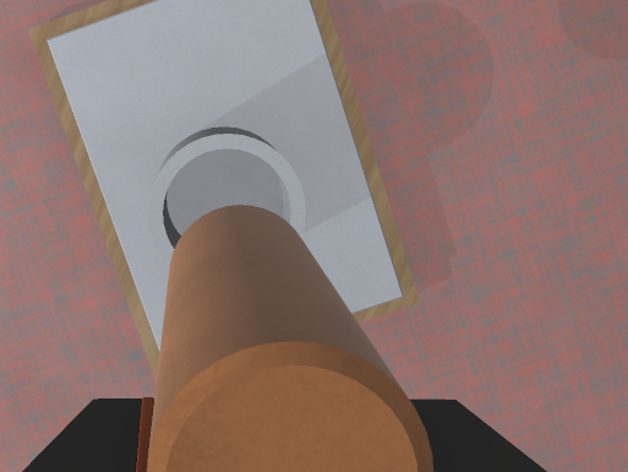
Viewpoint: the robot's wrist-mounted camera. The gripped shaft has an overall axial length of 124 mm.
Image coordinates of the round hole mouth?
(226, 213)
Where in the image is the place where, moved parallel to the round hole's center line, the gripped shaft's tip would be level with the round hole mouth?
(233, 243)
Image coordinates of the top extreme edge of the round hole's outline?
(227, 148)
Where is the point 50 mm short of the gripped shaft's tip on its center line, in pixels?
(252, 326)
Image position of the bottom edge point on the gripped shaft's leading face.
(239, 333)
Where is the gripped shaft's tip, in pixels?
(239, 274)
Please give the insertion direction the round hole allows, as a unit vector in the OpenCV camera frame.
[0.02, -0.20, 0.98]
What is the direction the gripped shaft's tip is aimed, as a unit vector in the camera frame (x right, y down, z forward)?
[0.01, -0.20, 0.98]
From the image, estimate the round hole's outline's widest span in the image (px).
128 px
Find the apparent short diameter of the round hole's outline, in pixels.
126 px
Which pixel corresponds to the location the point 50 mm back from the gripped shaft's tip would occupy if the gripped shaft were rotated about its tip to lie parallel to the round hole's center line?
(250, 326)
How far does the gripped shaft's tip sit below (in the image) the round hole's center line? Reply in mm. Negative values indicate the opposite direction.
8
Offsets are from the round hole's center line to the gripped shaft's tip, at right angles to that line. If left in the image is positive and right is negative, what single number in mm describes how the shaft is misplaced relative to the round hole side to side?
-2 mm
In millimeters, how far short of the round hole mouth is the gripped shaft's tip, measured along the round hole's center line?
Hard to tell from nearly end-on: about 35 to 63 mm. A side view would help.
